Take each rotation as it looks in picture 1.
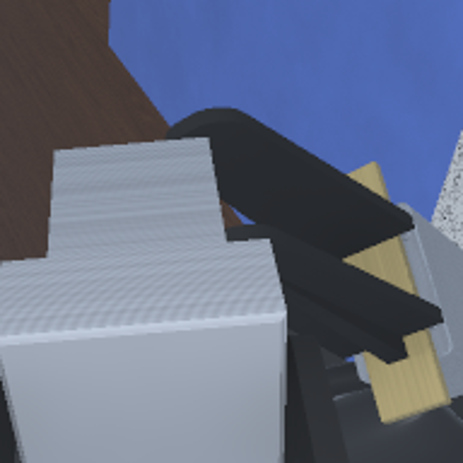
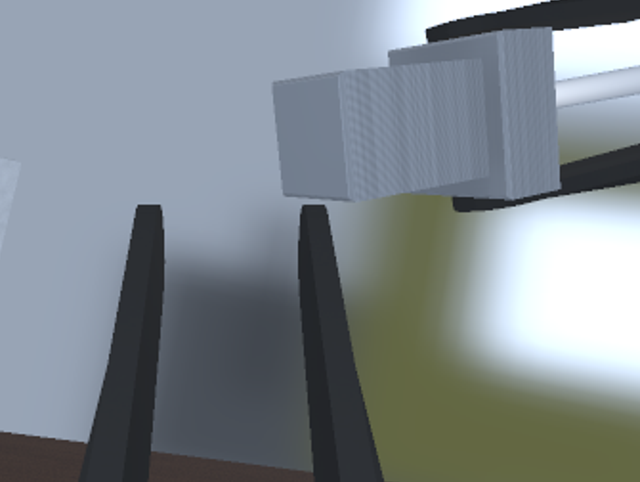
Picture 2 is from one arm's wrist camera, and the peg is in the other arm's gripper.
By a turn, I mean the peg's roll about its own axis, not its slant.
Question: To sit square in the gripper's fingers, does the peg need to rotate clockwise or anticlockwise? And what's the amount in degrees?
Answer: clockwise, 4.6°
